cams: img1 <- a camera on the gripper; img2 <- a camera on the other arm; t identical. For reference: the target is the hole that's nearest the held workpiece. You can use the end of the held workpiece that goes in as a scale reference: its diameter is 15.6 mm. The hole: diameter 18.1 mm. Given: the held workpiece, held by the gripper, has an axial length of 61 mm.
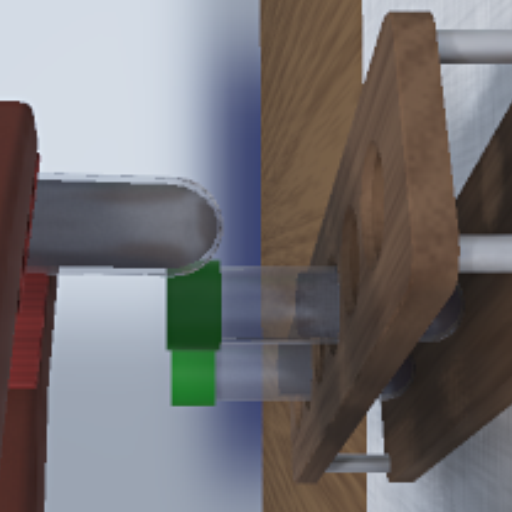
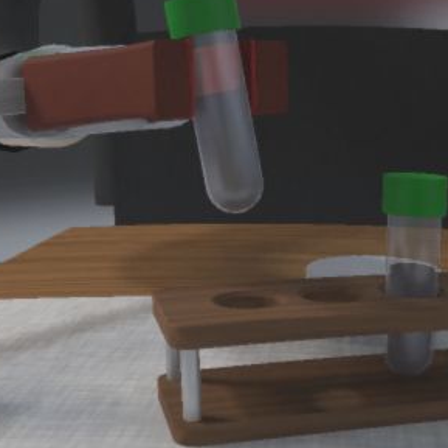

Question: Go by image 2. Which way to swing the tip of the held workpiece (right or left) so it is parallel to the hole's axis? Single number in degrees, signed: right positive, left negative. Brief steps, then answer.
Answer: Tip at (239,211)
50 mm back along its center line: (206,34)
If it were straight, that would be at (235,31)
The difference has a component of 28.7 px left
At about 3.78 px/mm, that's 28.7 / 3.78 = 7.6 mm
Its tail end leans asin(7.6 / 50) = 9° that way, so its tip points right
Final answer: -9
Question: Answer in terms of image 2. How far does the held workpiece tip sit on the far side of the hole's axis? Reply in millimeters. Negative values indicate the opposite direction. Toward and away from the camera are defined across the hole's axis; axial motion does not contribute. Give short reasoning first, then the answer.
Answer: Image 2: tip at (239,211), hole at (248,299)
Image 1: tip at (221,227), hole at (371,205)
Let g be the gap along the axis, d the offset away from image 2's camera, and s the offset to the right in image 2
s ≈ -2.0 mm
In image 2 it looks 24.4 mm out along the axis: 0.97 g + 0.24 d = 24.4
In image 1 it looks 3.5 mm across the axis (down is positive): 0.98 d + 0.2 s = 3.5
Solving: g = 24.2 mm, d = 4.0 mm
Final answer: 4.0
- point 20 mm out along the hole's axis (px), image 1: (247,205)
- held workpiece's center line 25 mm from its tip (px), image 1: (61,223)
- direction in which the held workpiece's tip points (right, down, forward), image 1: [0.99, 0.03, 0.15]
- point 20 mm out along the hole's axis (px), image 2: (247,228)
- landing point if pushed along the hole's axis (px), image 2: (241,295)
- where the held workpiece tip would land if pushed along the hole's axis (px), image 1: (375,227)
